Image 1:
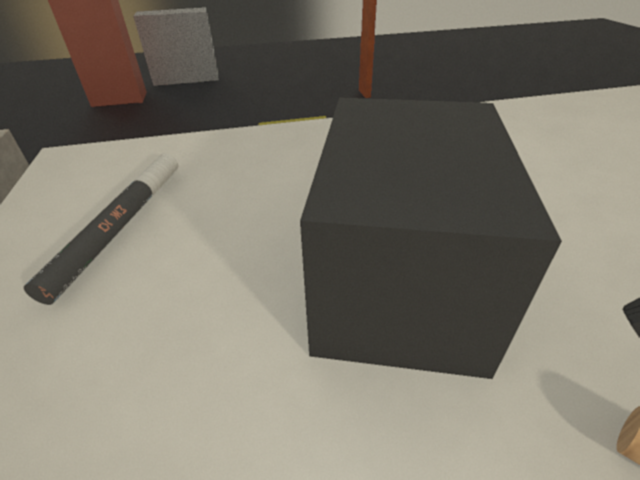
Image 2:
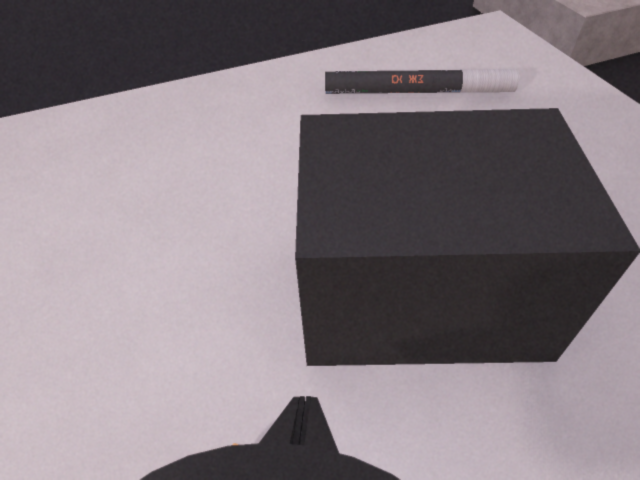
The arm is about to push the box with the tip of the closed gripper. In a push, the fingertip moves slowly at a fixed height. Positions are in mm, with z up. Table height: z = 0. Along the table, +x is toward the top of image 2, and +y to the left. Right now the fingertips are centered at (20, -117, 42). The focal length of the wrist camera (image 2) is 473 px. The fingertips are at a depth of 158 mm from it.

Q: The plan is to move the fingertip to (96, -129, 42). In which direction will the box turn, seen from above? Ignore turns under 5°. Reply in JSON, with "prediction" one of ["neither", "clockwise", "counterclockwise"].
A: {"prediction": "clockwise"}

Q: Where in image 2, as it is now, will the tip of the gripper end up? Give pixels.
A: (335, 238)

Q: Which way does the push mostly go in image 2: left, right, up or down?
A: up

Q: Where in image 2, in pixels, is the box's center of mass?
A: (429, 239)

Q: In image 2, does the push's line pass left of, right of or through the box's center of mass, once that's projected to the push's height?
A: Left of it

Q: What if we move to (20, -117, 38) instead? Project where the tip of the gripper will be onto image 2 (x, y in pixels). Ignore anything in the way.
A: (306, 414)

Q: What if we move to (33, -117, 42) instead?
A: (306, 373)

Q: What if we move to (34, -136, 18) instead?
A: (356, 398)

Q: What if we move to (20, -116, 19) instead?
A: (304, 433)

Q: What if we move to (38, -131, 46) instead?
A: (345, 354)

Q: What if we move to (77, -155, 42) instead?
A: (399, 271)
